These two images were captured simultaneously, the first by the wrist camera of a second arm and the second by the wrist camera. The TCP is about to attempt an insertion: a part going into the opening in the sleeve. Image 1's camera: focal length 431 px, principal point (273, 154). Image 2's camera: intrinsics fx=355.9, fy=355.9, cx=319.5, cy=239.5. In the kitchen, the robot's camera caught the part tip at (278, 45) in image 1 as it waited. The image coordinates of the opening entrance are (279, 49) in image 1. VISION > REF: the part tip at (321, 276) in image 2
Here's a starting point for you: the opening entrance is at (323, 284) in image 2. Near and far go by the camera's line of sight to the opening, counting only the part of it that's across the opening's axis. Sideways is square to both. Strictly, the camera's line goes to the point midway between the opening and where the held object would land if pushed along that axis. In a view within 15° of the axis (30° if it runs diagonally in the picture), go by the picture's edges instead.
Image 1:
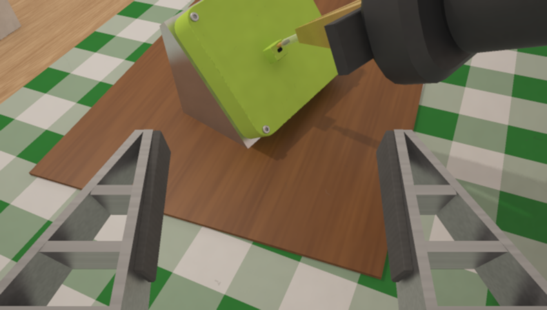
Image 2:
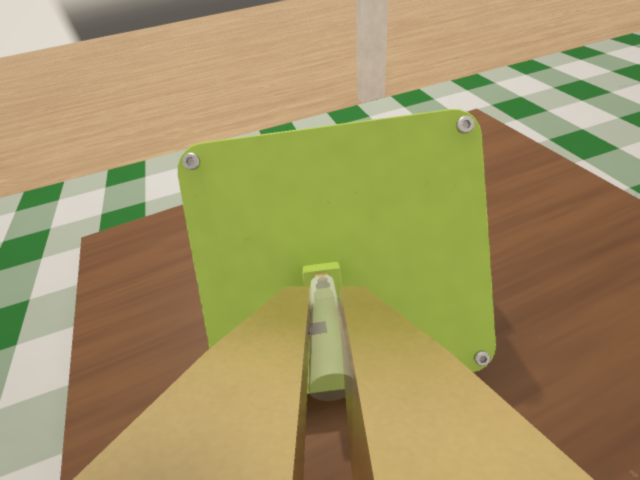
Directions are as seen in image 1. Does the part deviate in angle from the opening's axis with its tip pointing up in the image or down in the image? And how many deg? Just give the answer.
1° up

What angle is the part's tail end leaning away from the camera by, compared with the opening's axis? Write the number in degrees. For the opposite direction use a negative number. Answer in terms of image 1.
1

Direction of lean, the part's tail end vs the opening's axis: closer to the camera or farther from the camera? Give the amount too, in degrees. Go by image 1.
1° farther

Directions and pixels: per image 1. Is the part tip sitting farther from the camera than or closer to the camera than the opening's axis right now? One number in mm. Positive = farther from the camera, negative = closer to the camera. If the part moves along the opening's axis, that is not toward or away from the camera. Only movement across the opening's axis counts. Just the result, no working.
-0.6

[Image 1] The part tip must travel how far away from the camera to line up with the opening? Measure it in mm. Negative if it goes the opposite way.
0.6

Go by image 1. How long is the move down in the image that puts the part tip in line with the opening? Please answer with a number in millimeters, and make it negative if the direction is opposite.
2.7

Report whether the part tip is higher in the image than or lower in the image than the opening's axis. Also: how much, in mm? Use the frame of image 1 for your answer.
2.7 mm higher

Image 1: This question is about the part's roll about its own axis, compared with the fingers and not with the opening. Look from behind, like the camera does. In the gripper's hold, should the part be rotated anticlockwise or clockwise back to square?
It should be rotated clockwise by 9 degrees.

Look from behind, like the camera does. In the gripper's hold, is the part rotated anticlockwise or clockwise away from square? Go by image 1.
It's rotated anticlockwise by 9 degrees.
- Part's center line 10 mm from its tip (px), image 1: (288, 41)
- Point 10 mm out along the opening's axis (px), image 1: (289, 45)
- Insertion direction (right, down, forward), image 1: [-0.59, 0.07, 0.81]
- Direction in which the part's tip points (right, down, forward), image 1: [-0.60, 0.07, 0.80]
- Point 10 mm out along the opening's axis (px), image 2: (323, 293)
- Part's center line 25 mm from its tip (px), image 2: (324, 303)
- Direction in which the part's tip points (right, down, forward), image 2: [-0.02, -0.15, 0.99]
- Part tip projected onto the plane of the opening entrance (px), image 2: (321, 275)
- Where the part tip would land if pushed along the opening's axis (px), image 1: (277, 45)

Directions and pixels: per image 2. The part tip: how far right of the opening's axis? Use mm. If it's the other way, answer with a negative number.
-0.5
